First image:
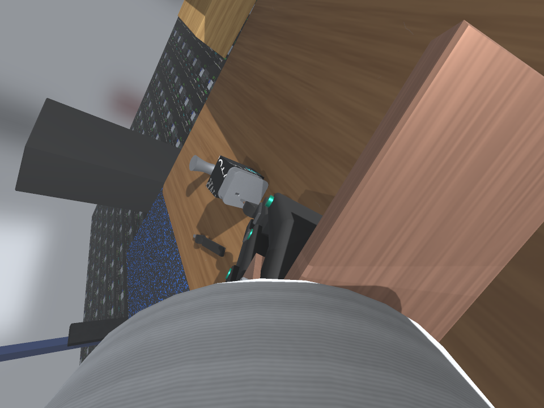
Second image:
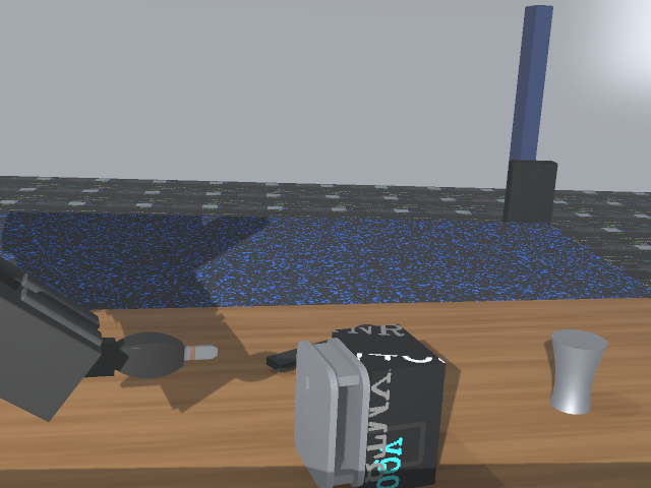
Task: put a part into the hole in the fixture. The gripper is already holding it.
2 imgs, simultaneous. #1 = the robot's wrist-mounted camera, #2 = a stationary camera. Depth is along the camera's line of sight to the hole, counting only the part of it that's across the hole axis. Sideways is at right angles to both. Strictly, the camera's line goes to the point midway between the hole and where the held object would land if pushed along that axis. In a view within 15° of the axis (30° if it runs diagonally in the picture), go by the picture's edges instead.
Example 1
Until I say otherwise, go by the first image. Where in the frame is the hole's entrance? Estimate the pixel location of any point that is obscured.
(237, 194)
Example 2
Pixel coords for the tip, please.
(241, 199)
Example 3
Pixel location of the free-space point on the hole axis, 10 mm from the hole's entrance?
(242, 199)
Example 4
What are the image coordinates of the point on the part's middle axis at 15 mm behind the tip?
(250, 207)
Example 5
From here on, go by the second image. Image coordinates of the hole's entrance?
(307, 383)
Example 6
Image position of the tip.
(217, 351)
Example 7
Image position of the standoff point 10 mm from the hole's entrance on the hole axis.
(276, 387)
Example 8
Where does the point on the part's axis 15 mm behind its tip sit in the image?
(164, 354)
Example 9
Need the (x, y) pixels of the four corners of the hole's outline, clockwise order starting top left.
(307, 375), (309, 378), (308, 391), (306, 388)
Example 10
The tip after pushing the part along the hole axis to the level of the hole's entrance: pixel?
(317, 341)
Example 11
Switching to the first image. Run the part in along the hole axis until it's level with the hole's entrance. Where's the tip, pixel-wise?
(225, 182)
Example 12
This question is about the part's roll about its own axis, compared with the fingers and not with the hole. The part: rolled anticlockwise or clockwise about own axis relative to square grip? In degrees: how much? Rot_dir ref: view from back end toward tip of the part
Can't tell exactly from this view: somewhere between 23° clockwise and 5° anticlockwise. I'd look again from closer, or from another side.
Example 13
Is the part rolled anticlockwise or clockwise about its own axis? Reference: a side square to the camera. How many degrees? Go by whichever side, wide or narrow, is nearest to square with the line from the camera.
Can't tell exactly from this view: somewhere between 30° clockwise and 38° anticlockwise. A closer look or another angle would help.
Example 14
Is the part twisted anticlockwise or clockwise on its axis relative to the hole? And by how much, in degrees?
Hard to tell from this view: somewhere between 6° clockwise and 23° anticlockwise. I'd look again from closer, or from another side.
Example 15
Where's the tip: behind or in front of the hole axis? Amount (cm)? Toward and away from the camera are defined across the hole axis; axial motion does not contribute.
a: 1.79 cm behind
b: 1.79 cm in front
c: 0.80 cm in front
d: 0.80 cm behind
b
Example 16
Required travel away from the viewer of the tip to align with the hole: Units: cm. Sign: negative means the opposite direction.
1.79
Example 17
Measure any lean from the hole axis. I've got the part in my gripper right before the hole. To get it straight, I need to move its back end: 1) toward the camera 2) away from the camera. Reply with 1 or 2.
2
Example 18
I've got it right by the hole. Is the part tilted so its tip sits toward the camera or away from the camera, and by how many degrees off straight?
Tip away from the camera, 6°
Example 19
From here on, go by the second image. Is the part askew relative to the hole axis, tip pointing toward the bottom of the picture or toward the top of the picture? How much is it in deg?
Down, 3°
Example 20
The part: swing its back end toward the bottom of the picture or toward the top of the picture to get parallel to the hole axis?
Down
